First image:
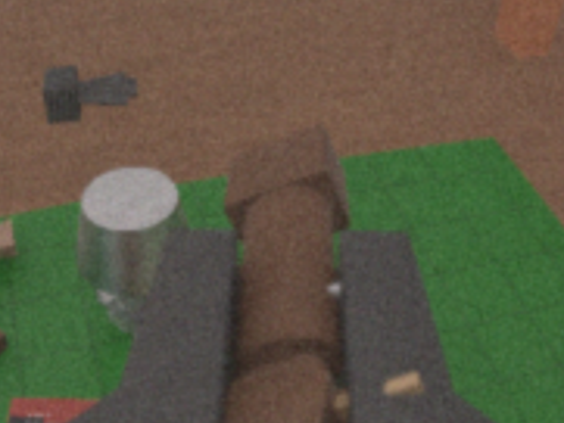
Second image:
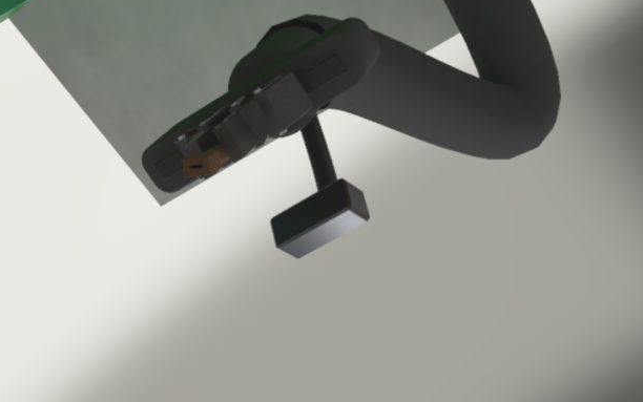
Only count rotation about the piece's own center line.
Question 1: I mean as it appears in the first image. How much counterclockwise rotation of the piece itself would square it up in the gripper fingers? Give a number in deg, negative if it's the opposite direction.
-23.0
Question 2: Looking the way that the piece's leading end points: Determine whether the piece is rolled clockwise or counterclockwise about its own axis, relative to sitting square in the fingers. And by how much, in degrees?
23.0 deg counterclockwise
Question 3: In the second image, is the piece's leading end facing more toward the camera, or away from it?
Toward
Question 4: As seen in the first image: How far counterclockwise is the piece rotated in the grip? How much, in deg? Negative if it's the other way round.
+23.0
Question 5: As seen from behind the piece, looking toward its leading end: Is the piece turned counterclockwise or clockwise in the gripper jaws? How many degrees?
23.0 deg counterclockwise
